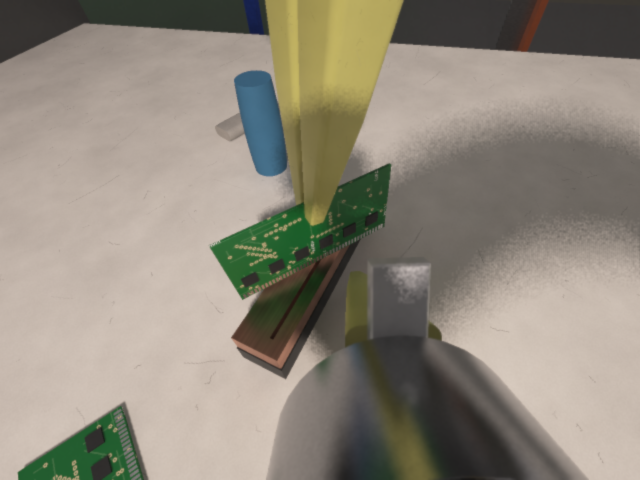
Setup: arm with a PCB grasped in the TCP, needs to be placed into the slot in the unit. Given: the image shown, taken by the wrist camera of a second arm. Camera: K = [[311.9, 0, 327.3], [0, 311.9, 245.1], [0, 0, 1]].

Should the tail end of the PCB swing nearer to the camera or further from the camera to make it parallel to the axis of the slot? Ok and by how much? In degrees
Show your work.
If it were straight, the PCB would be seen about 36° from end-on
It's seen about 35° from end-on
Its tail end leans 36 - 35 = 1° nearer to the camera, so its bottom points further from the camera
So: further, 1 degree
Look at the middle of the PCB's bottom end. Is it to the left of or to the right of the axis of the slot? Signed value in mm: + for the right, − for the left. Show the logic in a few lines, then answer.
Bottom at x=317, y=260, slot at x=314, y=267
Gap along the axis ≈ 3.3 mm
Pushed straight in, it lands at x=317, y=263
Its miss has a component of 3.7 px to the right
Scale that way ≈ 1.82 px/mm
Offset = 3.7 / 1.82 = 2.0 mm
So: 2.0
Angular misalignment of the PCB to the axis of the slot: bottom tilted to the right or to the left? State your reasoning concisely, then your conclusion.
Bottom at x=317, y=260
20 mm back along its center line: x=313, y=237
If it were straight, that would be at x=314, y=236
The difference has a component of 1.5 px to the left
At about 2.03 px/mm, that's 1.5 / 2.03 = 0.7 mm
Its tail end leans asin(0.7 / 20) = 2° that way, so its bottom points to the right
So: right
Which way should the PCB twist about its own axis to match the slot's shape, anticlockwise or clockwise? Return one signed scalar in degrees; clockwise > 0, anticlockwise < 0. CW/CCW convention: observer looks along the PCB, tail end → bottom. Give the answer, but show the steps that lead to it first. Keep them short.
Across its bottom, its midline runs from x=245, y=297 to x=380, y=227
Matched to the slot, that would run from x=277, y=327 to x=348, y=208
So it's rolled about 34° clockwise
So: -34
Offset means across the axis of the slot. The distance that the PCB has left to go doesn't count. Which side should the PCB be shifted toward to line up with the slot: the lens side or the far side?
the lens side
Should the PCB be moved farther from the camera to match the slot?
No
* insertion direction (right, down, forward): [0.03, 0.62, 0.79]
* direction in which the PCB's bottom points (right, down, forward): [0.07, 0.60, 0.80]
